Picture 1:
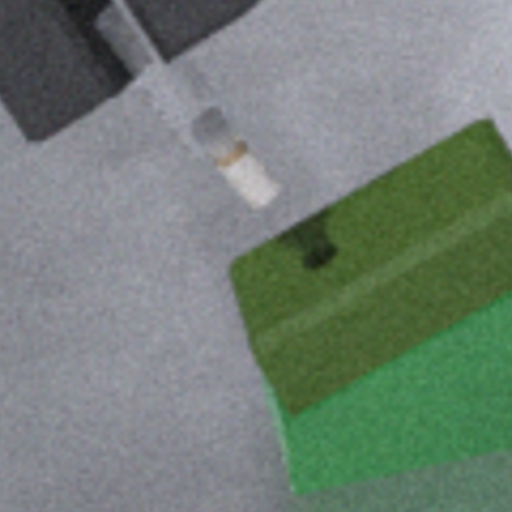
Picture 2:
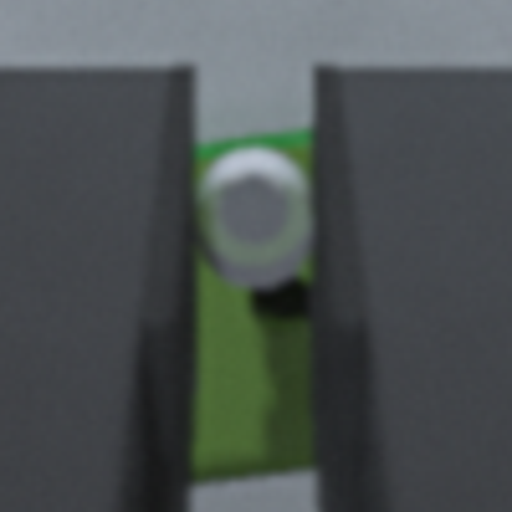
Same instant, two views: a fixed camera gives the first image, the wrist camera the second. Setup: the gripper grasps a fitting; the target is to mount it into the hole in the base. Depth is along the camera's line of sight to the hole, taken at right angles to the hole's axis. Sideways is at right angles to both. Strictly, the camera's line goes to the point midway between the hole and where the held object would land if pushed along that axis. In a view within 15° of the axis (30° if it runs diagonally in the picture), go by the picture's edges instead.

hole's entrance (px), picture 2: (281,301)
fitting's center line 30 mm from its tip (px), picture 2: (254,222)
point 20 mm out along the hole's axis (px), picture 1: (256,156)
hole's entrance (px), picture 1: (320,257)
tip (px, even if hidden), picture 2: (254,198)
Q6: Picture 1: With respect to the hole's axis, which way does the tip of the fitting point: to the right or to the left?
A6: right
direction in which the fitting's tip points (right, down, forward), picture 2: [0.00, 0.02, 1.00]
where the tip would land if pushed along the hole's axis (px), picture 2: (275,188)
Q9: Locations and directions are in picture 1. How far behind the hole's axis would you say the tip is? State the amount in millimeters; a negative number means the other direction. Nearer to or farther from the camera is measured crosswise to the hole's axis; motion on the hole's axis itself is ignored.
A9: -10.1
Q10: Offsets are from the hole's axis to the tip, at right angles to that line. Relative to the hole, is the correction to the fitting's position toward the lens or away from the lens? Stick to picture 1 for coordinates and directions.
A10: Away from the lens
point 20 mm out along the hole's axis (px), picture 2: (258,325)
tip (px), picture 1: (264,196)
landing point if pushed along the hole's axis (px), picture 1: (325,291)
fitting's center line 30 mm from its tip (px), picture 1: (145,46)
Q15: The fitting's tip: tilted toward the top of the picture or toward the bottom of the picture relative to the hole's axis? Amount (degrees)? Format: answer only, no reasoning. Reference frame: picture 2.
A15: 0 degrees
